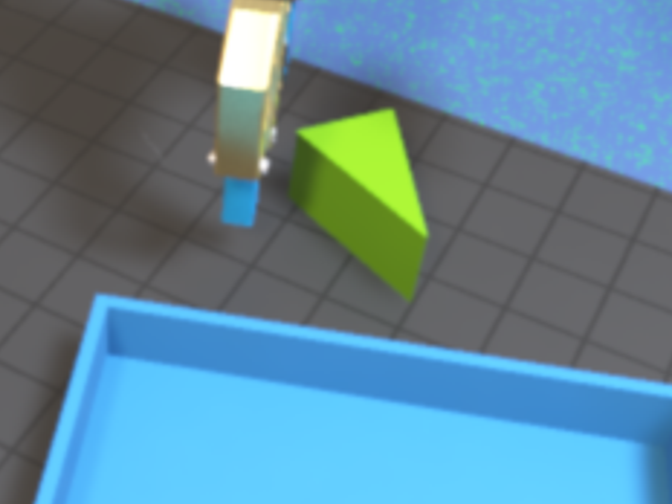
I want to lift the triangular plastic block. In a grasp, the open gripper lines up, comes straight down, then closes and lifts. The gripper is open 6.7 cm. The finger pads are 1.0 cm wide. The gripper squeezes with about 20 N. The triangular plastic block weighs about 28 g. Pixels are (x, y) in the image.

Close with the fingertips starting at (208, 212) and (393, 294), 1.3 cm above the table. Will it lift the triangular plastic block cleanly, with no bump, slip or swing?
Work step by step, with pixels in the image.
Way in: clear.
Between the pads: nothing. They close 0.8 cm to the side of it.
Answer: No
